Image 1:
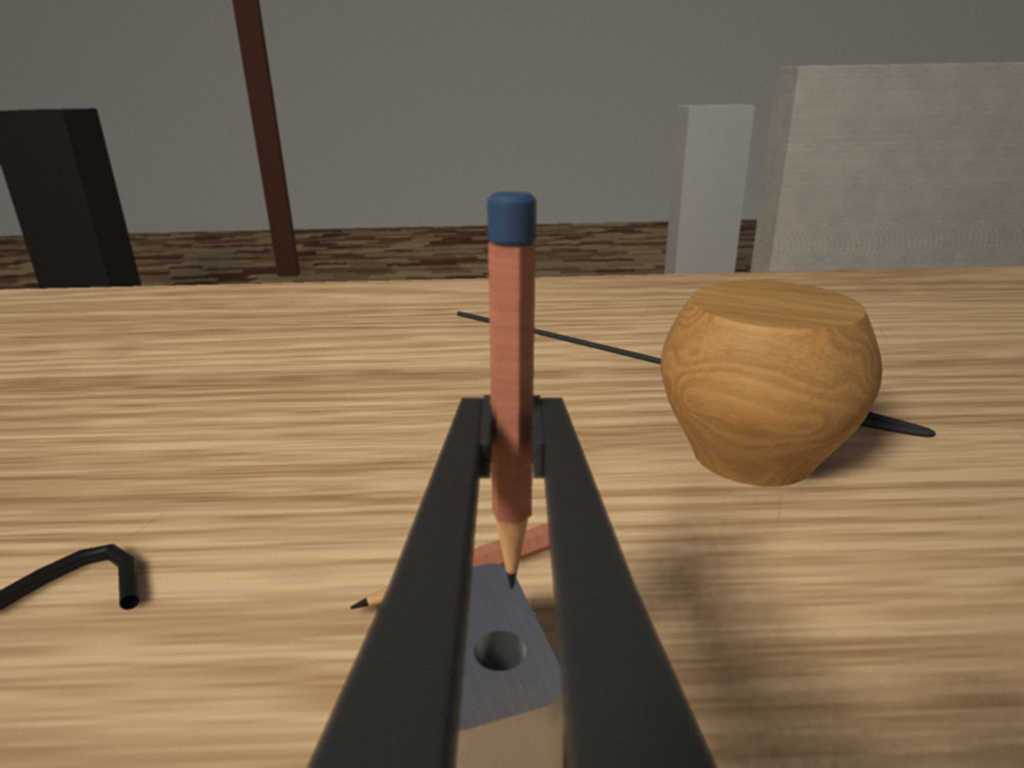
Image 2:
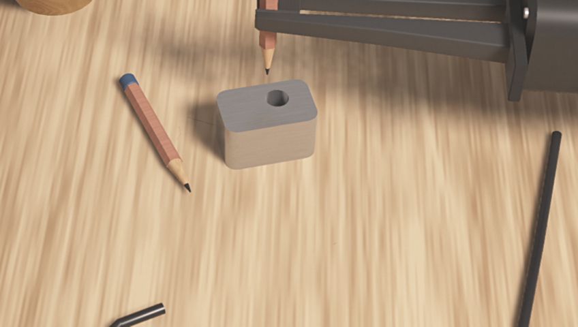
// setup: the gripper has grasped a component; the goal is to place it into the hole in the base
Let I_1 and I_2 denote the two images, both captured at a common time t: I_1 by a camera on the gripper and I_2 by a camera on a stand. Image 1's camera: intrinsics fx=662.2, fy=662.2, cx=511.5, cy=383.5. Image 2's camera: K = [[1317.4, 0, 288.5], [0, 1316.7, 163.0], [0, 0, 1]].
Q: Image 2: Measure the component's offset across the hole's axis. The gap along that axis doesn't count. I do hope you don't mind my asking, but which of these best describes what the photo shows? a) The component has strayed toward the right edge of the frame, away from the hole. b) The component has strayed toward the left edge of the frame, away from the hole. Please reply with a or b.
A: b
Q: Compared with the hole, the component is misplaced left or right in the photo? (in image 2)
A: Left
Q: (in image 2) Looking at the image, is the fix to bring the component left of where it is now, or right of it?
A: The fix is to bring it right.
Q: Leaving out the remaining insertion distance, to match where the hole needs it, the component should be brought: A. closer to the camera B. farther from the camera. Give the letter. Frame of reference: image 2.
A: A
